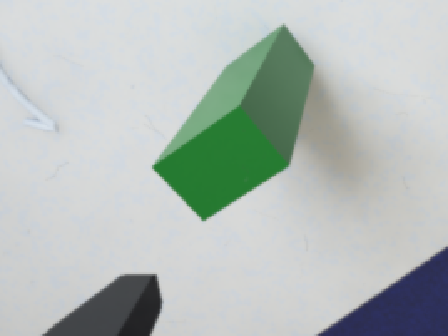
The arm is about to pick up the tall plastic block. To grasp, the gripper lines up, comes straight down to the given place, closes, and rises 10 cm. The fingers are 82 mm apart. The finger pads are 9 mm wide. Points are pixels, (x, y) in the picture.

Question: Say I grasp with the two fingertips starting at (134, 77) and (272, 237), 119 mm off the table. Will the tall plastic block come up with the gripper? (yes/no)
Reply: yes
